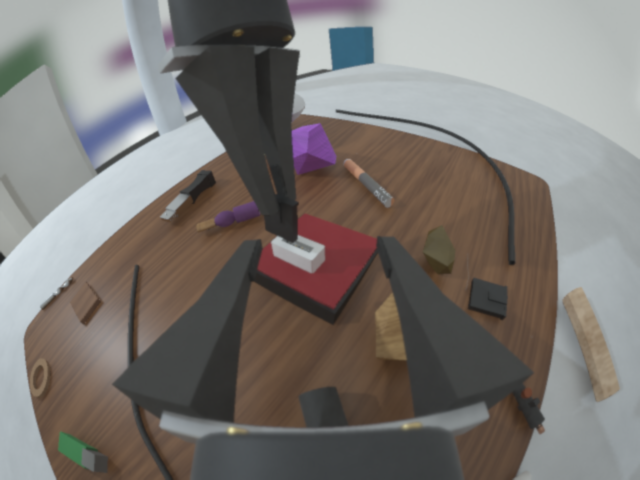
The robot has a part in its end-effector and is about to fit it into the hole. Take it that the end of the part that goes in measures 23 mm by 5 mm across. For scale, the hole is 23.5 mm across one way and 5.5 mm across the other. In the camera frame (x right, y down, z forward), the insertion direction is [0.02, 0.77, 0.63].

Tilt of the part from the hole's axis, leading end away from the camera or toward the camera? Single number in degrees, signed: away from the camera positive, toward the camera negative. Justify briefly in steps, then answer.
If it were straight, the part would be seen about 52° from end-on
It's seen about 53° from end-on
Its tail end leans 53 - 52 = 1° away from the camera, so its leading end points toward the camera
Answer: -1

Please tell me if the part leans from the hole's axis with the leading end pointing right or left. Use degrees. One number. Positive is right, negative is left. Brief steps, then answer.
Leading end at (281,235)
20 mm back along its center line: (279,208)
If it were straight, that would be at (277,208)
The difference has a component of 2.5 px right
At about 1.68 px/mm, that's 2.5 / 1.68 = 1.5 mm
Its tail end leans asin(1.5 / 20) = 4° that way, so its leading end points left
Answer: -4

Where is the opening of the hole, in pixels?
(297,244)

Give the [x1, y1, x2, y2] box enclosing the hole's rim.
[281, 236, 314, 252]

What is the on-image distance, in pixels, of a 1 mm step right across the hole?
1.5

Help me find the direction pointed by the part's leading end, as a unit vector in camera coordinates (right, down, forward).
[-0.05, 0.79, 0.61]

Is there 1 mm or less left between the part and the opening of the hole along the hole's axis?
no

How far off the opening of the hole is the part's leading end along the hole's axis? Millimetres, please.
8.2 mm

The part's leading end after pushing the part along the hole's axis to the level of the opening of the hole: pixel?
(282,244)
